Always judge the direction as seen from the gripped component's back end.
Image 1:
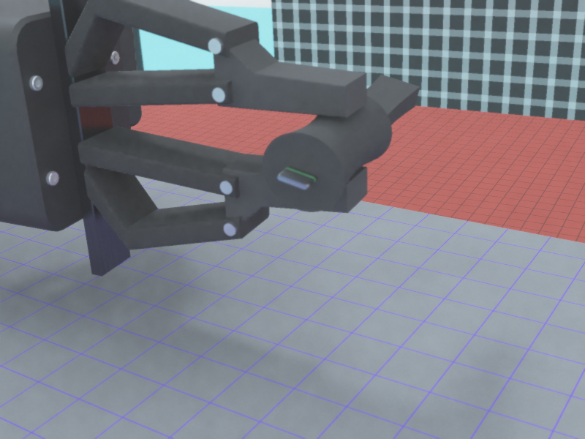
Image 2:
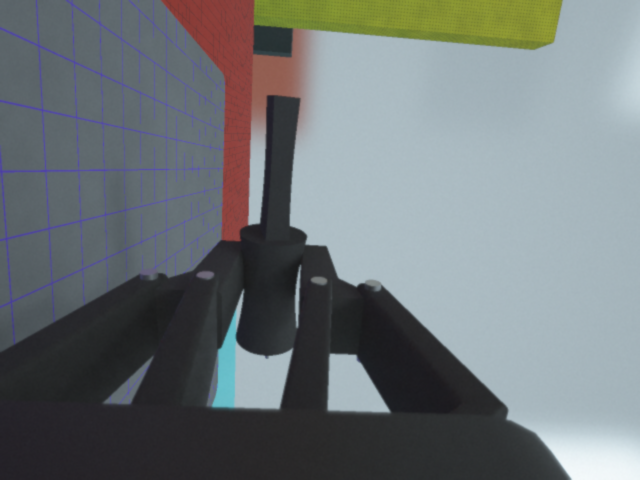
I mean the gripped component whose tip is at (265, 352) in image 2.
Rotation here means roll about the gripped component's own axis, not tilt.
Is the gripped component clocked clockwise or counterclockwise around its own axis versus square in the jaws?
Counterclockwise
